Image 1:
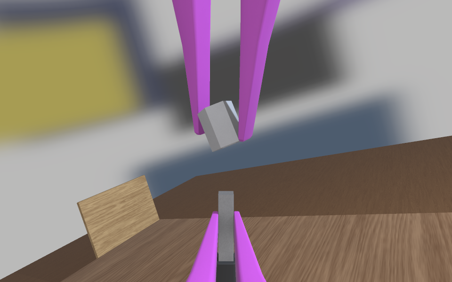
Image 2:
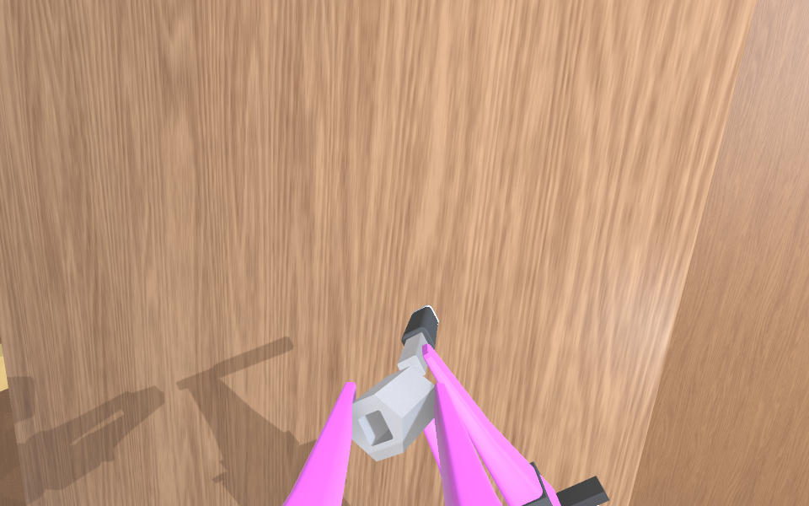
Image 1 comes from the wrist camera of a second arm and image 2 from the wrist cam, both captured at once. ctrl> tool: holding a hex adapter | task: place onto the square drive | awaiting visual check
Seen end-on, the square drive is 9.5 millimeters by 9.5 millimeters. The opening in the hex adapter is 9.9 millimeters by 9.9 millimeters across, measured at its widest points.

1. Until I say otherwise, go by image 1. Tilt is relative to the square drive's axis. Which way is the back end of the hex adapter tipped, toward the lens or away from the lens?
Away from the lens
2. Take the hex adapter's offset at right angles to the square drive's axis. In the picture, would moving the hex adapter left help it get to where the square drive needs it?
Yes
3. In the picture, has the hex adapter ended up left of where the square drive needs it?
No
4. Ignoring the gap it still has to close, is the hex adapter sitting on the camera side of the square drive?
Yes
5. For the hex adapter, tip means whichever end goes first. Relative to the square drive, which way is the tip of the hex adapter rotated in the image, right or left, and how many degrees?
Right, 22 degrees
